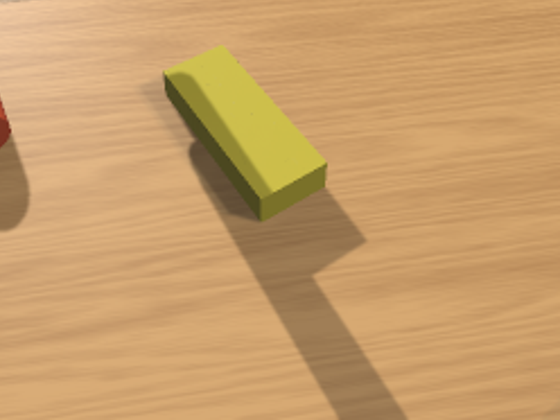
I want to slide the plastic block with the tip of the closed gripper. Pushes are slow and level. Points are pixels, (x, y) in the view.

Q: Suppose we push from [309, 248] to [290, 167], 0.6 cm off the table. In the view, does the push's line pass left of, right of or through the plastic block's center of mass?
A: Right of it

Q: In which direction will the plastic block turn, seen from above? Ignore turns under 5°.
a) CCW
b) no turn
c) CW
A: a
